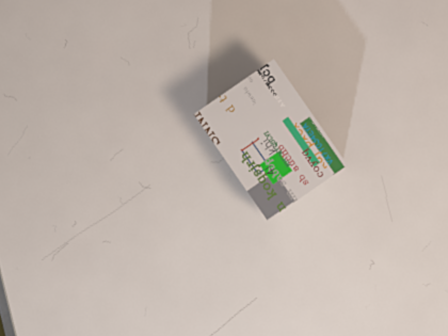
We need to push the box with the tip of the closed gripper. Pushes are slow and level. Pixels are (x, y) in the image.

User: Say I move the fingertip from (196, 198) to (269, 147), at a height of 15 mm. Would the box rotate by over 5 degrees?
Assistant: No
